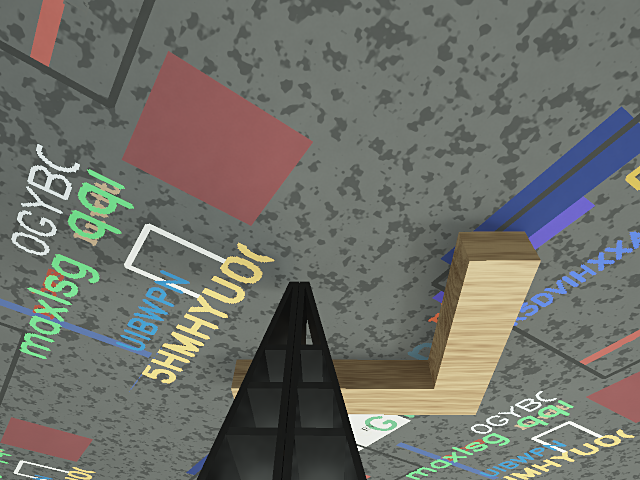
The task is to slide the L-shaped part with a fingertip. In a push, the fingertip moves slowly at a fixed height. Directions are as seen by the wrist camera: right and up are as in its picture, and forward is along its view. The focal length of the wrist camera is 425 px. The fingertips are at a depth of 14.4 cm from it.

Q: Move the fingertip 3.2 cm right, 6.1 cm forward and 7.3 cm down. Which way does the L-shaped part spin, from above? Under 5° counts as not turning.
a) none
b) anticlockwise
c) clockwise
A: b

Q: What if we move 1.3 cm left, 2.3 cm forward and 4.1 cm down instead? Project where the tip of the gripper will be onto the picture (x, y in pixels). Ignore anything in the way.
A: [270, 393]

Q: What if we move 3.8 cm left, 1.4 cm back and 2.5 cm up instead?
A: [173, 224]
